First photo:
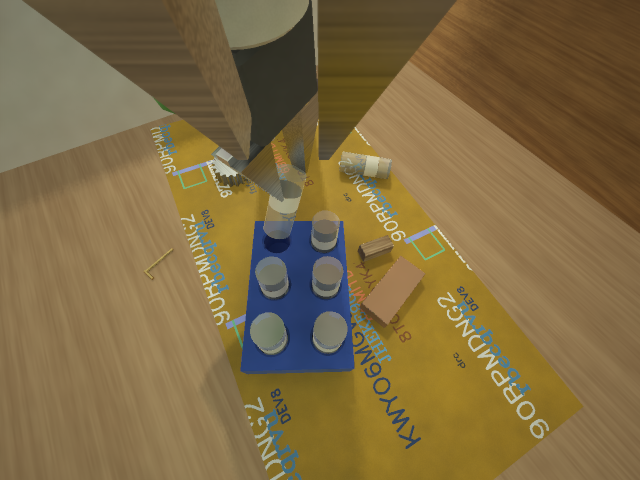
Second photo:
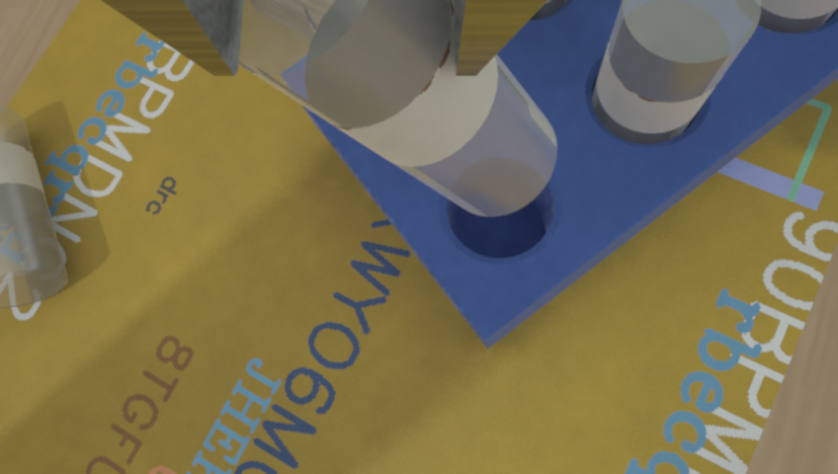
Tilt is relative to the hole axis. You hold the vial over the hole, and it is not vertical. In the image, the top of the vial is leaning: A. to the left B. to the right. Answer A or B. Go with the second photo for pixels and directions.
A
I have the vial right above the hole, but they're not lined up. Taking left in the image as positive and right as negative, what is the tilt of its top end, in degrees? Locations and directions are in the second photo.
22.4°
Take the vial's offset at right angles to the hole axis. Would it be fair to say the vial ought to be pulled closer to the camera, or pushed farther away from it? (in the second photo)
pulled
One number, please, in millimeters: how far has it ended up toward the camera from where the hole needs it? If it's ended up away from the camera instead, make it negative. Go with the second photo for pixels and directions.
-2.7 mm
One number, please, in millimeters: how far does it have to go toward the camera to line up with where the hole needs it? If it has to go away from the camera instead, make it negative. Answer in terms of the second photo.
+2.7 mm
